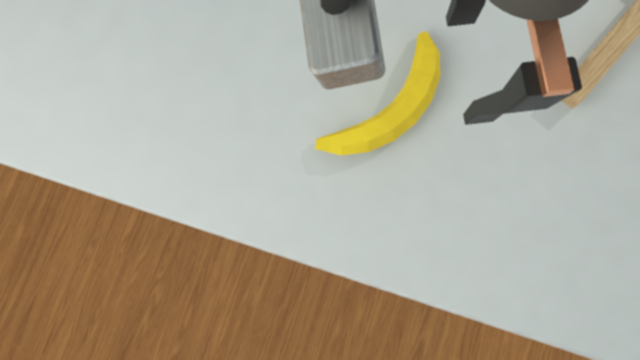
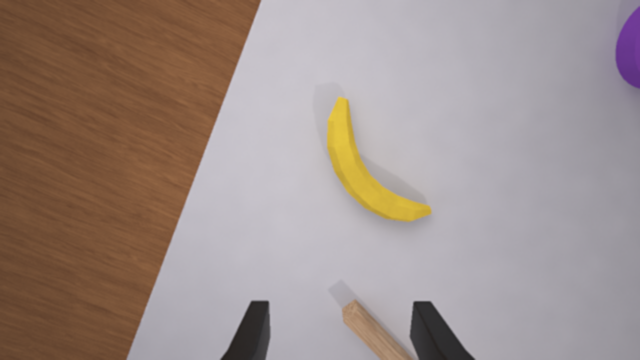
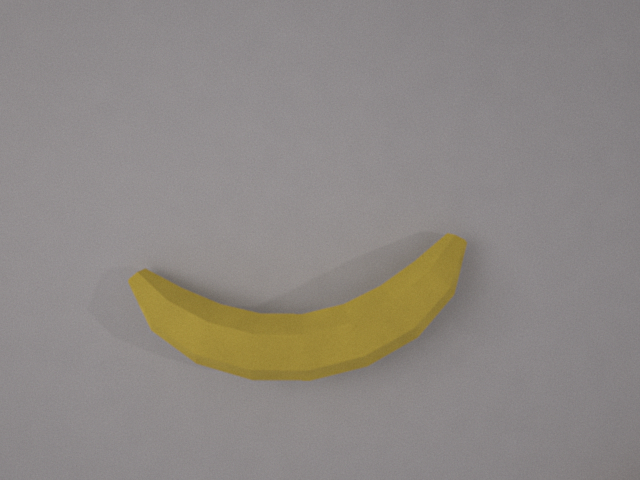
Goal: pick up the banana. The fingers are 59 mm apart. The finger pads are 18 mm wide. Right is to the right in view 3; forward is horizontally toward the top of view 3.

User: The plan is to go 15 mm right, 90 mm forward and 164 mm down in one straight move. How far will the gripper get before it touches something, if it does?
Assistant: All the way
